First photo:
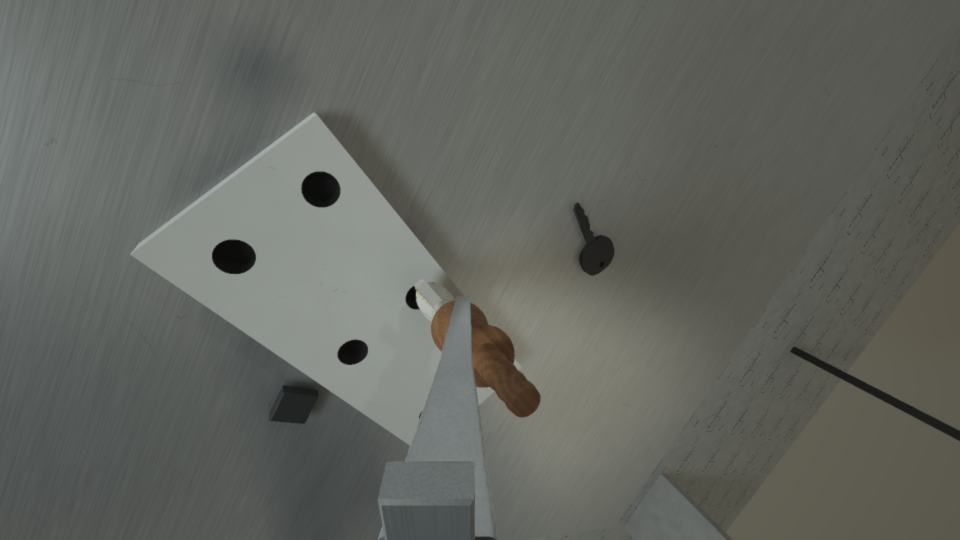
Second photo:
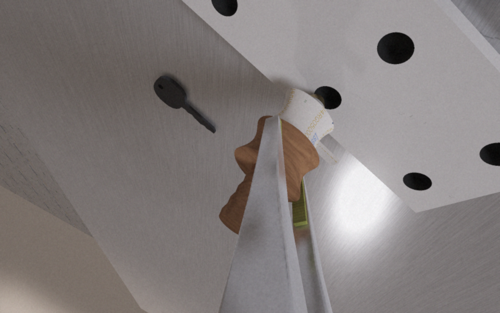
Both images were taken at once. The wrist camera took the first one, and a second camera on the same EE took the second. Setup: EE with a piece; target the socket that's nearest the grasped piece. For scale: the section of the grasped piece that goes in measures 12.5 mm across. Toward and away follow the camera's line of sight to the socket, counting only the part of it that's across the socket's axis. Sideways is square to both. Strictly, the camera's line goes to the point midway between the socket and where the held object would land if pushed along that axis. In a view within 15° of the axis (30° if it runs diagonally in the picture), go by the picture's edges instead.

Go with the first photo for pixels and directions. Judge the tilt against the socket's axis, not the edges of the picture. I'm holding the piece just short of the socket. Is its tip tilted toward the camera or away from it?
Toward the camera.

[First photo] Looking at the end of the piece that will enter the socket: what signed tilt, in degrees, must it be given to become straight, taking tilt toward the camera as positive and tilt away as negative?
-2°

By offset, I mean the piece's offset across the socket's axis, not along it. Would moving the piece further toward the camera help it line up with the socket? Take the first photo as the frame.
Yes

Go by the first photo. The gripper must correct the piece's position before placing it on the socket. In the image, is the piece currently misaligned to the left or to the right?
To the right

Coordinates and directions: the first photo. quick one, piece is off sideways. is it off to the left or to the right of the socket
to the right

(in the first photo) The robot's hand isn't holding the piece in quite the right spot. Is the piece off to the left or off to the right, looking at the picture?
It's off to the right.

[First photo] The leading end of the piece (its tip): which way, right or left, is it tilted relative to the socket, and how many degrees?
Left, 3°
